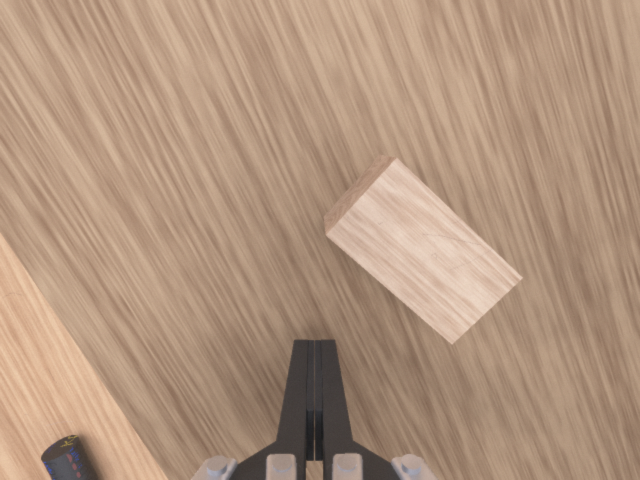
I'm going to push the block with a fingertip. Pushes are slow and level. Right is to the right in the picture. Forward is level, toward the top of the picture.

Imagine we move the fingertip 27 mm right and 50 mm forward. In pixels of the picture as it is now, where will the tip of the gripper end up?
(386, 238)

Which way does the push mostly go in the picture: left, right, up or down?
up

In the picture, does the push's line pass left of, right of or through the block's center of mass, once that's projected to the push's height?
Left of it

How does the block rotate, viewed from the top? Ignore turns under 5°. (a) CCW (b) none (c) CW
c

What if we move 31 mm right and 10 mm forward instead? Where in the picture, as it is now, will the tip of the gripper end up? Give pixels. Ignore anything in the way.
(393, 337)

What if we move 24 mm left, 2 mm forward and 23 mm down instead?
(261, 328)

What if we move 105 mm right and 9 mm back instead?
(571, 378)
